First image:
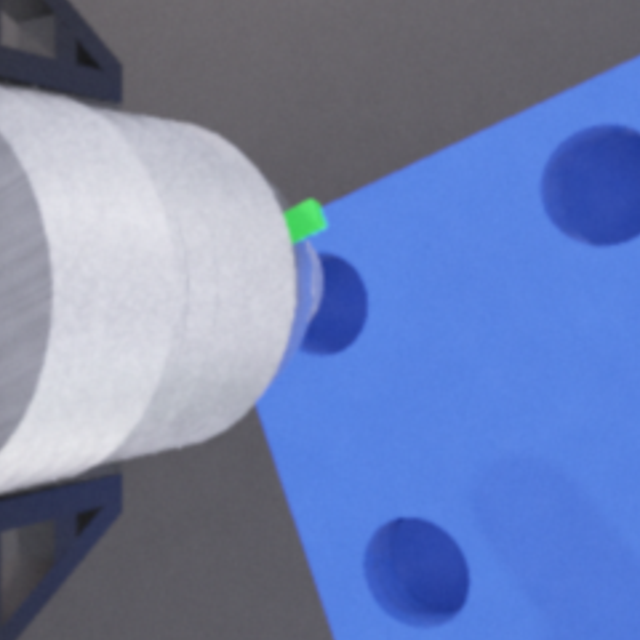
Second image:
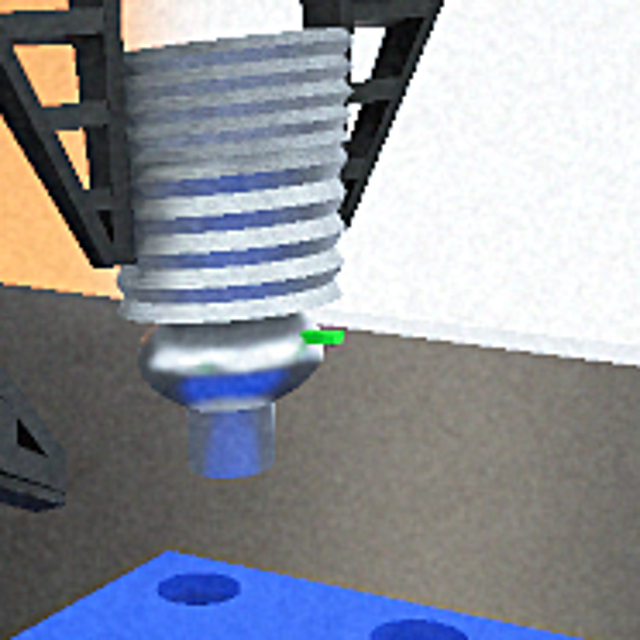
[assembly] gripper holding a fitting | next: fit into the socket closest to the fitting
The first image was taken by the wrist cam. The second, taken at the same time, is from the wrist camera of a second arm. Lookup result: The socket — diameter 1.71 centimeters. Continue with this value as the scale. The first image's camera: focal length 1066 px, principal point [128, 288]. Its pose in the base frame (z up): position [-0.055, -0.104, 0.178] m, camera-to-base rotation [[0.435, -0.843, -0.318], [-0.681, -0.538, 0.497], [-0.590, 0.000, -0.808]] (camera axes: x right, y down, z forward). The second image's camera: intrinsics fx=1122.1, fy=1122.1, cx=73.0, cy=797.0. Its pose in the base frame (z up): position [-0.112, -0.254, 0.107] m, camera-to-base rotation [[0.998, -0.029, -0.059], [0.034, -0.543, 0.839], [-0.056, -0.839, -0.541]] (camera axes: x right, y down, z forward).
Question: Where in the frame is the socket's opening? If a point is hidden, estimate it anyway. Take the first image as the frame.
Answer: [319, 304]
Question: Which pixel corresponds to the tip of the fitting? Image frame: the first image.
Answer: [274, 281]
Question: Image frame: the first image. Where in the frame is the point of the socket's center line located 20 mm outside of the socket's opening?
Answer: [259, 306]
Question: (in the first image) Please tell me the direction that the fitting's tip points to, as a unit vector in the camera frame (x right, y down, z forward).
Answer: [0.62, -0.02, 0.78]
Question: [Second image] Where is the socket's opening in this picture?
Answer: [198, 588]
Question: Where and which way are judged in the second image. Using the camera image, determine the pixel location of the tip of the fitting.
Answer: [231, 466]
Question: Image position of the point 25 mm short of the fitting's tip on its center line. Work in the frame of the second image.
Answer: [229, 323]
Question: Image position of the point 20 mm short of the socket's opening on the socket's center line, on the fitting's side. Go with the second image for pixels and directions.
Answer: [199, 490]
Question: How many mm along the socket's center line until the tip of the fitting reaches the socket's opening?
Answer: 25.2 mm
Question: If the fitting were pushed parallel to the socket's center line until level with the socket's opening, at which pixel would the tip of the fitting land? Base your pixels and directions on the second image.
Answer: [229, 592]
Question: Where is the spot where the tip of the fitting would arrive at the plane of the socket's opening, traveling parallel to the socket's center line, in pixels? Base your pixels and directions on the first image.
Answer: [349, 282]
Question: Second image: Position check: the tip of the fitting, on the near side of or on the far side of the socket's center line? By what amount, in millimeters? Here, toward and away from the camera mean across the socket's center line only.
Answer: near side, 2.1 mm
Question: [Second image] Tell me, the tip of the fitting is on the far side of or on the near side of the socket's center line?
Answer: near side
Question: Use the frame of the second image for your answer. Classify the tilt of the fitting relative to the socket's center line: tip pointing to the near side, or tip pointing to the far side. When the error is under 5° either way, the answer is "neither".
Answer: neither
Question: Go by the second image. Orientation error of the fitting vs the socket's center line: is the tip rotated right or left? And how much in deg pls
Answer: right, 2°
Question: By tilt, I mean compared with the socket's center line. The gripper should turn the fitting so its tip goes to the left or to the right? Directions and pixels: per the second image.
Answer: So the tip goes to the left.
